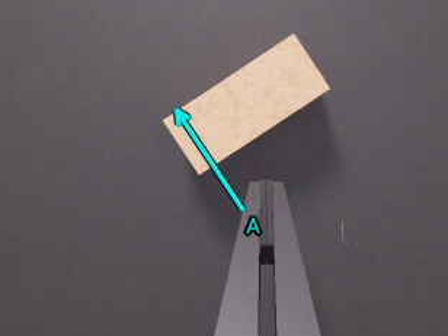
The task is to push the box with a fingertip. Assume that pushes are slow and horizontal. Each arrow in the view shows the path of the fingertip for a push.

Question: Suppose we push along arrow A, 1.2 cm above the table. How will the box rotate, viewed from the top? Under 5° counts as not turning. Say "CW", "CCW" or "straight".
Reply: CW
